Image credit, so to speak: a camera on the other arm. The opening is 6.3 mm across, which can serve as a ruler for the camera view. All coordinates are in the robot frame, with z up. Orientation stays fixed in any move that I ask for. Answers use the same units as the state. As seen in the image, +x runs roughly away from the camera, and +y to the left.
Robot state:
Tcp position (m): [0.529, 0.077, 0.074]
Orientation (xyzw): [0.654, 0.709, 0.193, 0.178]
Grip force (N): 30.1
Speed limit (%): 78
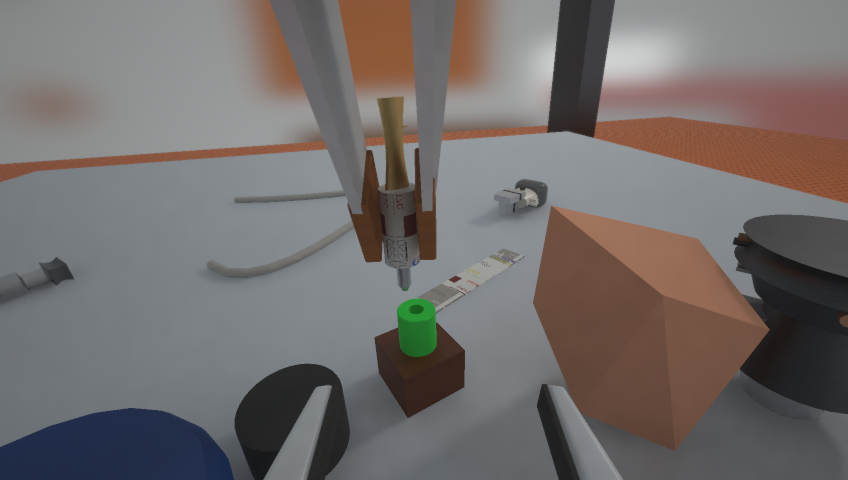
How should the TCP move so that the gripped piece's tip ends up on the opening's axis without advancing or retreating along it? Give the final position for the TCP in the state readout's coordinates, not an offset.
[0.530, 0.073, 0.074]
